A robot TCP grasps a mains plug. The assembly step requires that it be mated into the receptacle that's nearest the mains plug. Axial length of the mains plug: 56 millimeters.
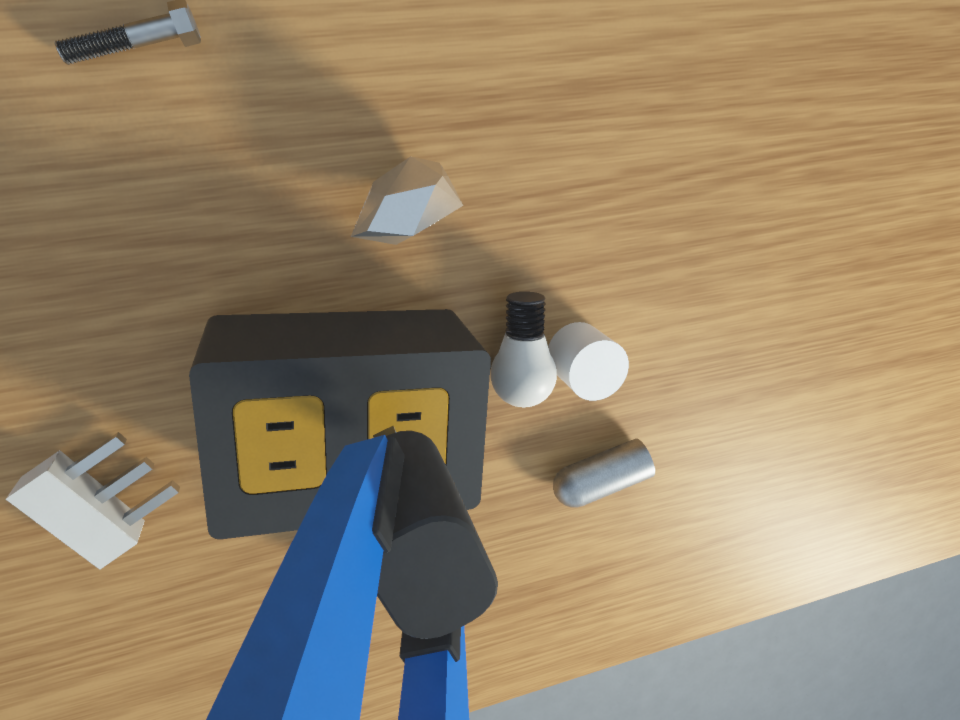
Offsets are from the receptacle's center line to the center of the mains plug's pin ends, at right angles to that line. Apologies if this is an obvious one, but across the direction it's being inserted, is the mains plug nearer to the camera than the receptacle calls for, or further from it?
nearer
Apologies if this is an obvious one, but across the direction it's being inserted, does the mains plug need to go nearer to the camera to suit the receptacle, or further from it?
further
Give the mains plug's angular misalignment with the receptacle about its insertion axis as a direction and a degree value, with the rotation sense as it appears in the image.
anticlockwise 24.9 deg
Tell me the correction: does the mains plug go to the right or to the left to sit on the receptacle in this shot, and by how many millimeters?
To the right, 5.5 millimeters
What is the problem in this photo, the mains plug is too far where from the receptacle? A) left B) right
A
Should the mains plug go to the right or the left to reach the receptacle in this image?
The right
